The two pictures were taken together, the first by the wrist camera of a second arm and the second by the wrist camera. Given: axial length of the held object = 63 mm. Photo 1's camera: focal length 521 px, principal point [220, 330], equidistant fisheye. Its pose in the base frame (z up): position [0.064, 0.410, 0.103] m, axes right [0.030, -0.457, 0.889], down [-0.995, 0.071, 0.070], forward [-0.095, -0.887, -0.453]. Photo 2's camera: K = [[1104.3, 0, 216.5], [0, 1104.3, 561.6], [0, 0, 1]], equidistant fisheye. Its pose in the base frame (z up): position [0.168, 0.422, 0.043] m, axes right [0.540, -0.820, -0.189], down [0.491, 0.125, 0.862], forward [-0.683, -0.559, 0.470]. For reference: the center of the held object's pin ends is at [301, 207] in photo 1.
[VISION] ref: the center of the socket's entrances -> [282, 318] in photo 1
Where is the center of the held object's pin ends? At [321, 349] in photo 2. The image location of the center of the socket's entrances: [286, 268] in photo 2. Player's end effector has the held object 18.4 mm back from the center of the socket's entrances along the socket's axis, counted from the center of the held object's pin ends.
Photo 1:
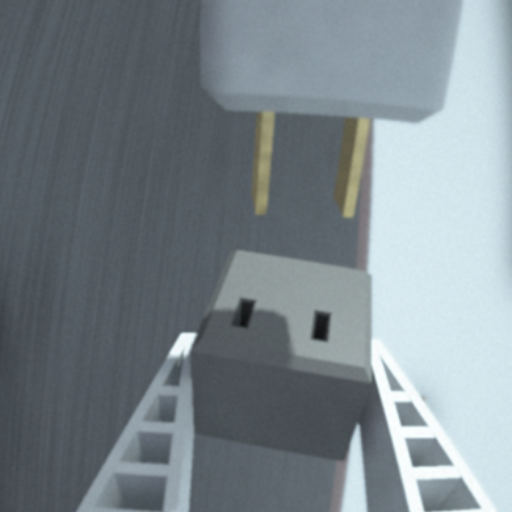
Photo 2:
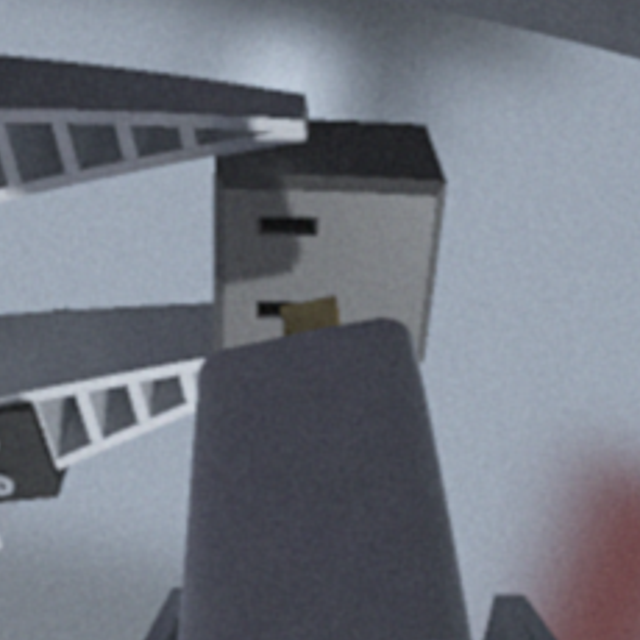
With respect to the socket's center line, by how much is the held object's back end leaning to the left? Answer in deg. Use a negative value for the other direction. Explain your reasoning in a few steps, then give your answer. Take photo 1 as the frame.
Tip at [301, 207]
20 mm back along its center line: [316, 74]
If it were straight, that would be at [316, 74]
The difference has a component of 0.0 px to the left
At about 7.68 px/mm, that's 0.0 / 7.68 = 0.0 mm
Its back end leans asin(0.0 / 20) = 0° that way
Answer: 0
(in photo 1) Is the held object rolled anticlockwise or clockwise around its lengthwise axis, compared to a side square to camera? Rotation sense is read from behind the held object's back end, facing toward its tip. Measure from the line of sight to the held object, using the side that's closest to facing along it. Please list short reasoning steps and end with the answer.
Across its tip, its midline runs from [253, 205] to [347, 208]
Square to the camera, that would run from [253, 200] to [348, 213]
So it's rolled about 13° anticlockwise
Answer: anticlockwise
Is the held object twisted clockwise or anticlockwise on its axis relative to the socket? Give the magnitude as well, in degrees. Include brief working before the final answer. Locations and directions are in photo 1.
Across its tip, its midline runs from [253, 205] to [347, 208]
Matched to the socket, that would run from [253, 200] to [348, 214]
So it's rolled about 16° anticlockwise
Answer: anticlockwise, 16°
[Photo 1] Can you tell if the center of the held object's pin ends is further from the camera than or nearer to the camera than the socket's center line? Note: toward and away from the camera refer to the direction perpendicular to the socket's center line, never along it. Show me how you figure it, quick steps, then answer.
Photo 1: tip at [301, 207], socket at [282, 318]
Photo 2: tip at [321, 349], socket at [286, 268]
Let g be the gap along the axis, d the offset away from photo 1's camera, and s the offset to the right in photo 1
s ≈ 0.6 mm
In photo 1 it looks 16.7 mm out along the axis: 0.78 g + 0.63 d = 16.7
In photo 2 it looks 3.7 mm across the axis (right is positive): 1.0 d - 0.03 s = 3.7
Solving: g = 18.4 mm, d = 3.7 mm
Answer: further
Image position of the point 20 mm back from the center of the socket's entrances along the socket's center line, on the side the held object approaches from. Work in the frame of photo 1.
[296, 208]
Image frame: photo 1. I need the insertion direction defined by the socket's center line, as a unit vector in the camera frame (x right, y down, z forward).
[-0.03, 0.76, 0.65]
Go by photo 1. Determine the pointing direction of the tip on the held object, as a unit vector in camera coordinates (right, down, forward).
[-0.03, 0.76, 0.65]
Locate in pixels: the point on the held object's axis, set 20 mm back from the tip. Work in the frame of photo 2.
[330, 455]
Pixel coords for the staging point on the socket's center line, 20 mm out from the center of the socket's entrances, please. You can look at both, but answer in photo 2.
[290, 352]
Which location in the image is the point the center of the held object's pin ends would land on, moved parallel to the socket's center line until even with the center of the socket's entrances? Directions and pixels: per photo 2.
[314, 272]
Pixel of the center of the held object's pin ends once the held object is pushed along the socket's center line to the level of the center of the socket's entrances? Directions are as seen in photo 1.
[288, 305]
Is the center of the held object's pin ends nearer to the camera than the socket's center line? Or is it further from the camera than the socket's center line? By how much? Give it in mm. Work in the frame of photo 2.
further, 0.8 mm
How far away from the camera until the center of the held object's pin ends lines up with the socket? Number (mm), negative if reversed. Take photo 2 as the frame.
-0.8
